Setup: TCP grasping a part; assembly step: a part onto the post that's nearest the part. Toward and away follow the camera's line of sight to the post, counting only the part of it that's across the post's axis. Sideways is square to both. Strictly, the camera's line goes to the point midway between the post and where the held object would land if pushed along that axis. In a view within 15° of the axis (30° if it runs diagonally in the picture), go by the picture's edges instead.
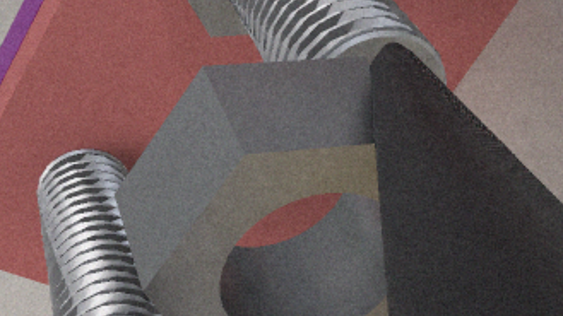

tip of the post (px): [376, 102]
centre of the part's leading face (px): [268, 178]
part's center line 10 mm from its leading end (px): [294, 230]
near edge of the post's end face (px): [347, 48]
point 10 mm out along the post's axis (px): [404, 141]
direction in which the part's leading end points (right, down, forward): [-0.27, -0.61, 0.74]
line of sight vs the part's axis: 40.4°
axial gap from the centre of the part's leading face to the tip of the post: 9.2 mm
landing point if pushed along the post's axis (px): [250, 140]
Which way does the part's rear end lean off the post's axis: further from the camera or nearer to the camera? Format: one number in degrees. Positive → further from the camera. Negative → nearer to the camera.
5.3
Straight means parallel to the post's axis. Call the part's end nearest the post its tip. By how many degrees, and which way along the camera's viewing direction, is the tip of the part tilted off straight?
5.3° toward the camera
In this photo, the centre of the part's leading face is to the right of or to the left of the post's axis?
left
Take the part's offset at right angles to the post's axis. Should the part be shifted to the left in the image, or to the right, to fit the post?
It should be shifted to the right.
